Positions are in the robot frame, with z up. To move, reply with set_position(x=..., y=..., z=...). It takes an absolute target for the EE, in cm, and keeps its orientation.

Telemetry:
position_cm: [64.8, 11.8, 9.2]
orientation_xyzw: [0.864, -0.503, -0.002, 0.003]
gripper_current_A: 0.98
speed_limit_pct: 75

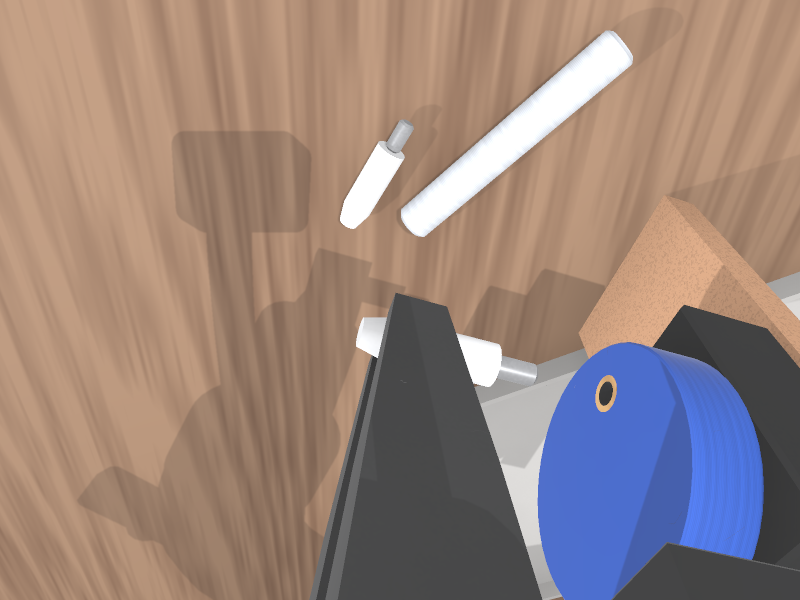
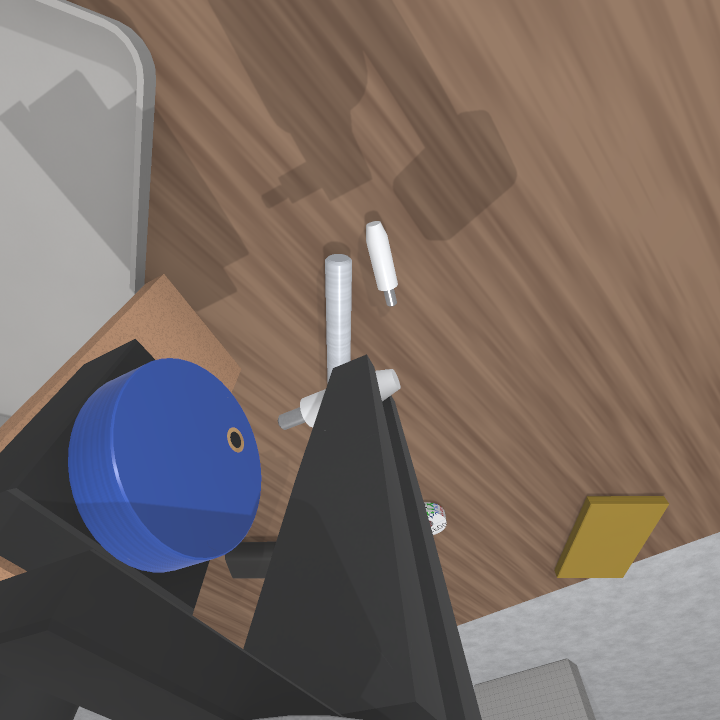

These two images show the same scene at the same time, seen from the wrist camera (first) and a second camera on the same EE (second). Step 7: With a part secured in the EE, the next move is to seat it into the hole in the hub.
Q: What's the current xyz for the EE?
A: [64.8, 11.8, 9.2]
